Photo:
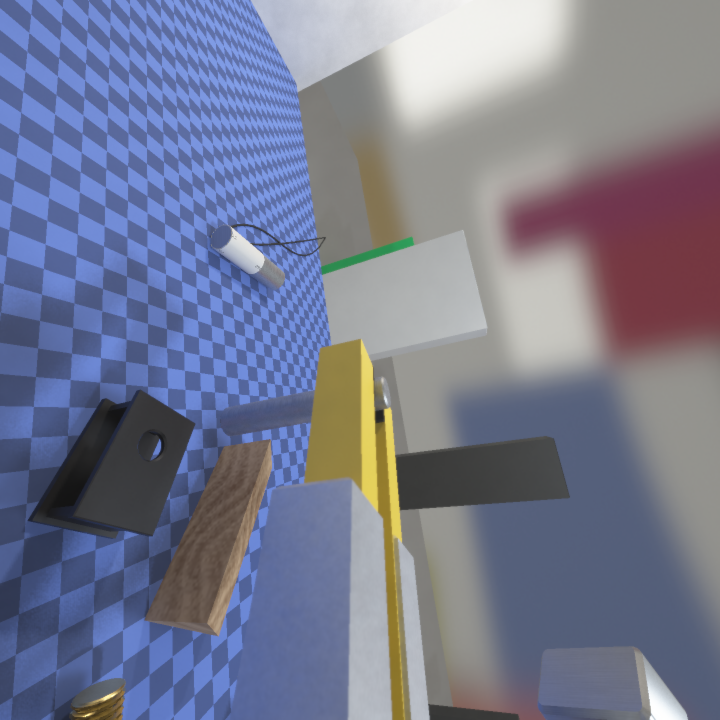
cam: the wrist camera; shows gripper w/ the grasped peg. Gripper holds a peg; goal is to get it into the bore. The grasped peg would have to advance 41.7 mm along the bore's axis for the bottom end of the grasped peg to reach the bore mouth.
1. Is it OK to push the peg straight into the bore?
Not yet. Swing the peg's rear end 5° closer to the camera, pivoting on its tip. Move the peg 4 mm down in the image. Then push it straight in.
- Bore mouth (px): [153, 445]
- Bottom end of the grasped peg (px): [228, 421]
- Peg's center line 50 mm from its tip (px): [346, 399]
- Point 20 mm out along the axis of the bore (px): [188, 439]
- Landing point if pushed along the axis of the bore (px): [151, 436]
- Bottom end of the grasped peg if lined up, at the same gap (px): [230, 431]
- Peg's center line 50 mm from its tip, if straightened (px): [342, 400]
